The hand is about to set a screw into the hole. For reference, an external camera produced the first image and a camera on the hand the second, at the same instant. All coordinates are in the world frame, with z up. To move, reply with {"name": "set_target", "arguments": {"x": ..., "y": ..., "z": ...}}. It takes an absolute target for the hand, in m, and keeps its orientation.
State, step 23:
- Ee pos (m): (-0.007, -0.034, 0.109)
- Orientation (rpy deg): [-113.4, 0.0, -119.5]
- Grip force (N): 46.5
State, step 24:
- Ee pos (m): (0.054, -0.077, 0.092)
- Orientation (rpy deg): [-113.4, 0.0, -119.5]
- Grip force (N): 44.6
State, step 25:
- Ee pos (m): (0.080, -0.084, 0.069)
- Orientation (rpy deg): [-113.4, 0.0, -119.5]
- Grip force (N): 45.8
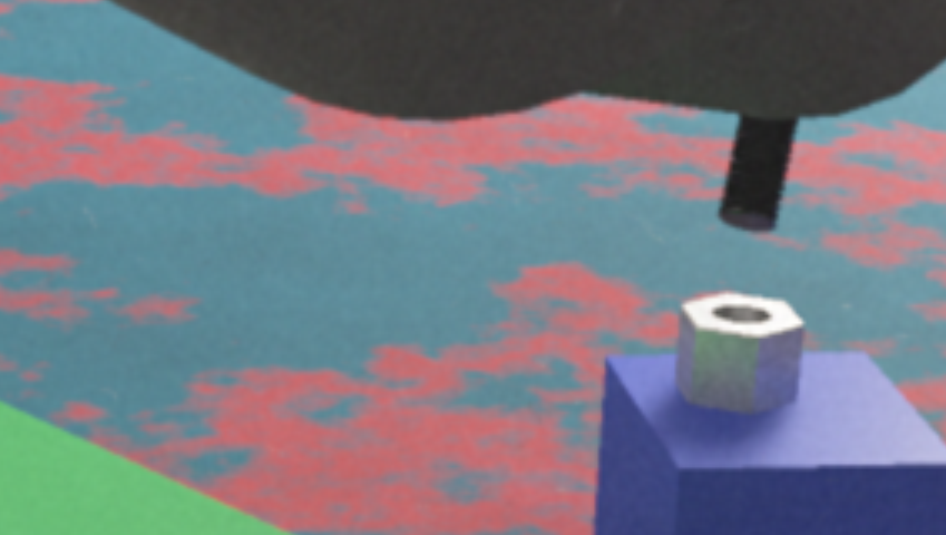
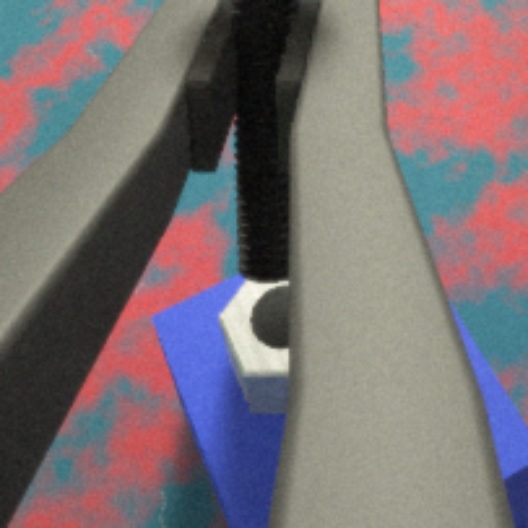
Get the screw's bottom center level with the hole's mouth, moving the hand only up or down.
{"name": "set_target", "arguments": {"x": 0.080, "y": -0.084, "z": 0.057}}
